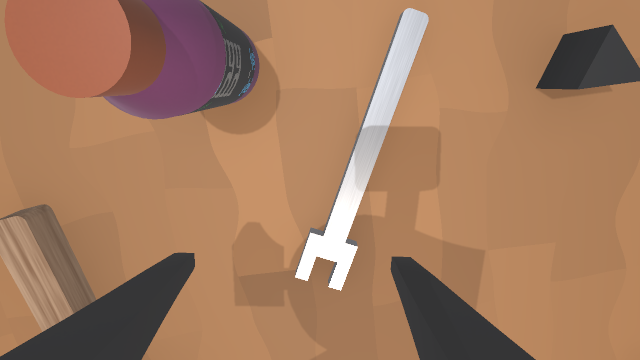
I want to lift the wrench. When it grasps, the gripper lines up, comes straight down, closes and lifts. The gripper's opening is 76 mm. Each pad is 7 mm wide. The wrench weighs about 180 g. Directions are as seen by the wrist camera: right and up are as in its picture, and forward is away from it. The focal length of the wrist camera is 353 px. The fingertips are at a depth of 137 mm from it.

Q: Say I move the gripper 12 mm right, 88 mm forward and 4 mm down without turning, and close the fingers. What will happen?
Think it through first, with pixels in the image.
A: Open fingertips: [262, 234] and [382, 237]
Their height above the table: 4 mm
Way in: clear.
The fingers overlap it by 4 mm from their tips.
Width at the pads: 25 mm
Once gripped, the pads press on it about 20° from head-on.
Weight: about 180 g
Center of mass: [357, 172], 46 mm horizontally from the middle of where it's gripped
The pads can hold that.
Answer: It's held firmly, and lifts cleanly.

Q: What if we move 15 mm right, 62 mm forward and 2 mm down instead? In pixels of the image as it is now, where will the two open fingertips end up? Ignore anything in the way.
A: [259, 237] and [395, 240]

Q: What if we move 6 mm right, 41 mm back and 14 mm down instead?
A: [162, 346] and [441, 350]

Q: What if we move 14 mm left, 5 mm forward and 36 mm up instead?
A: [164, 166] and [354, 170]

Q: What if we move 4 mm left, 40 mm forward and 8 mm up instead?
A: [215, 226] and [367, 228]
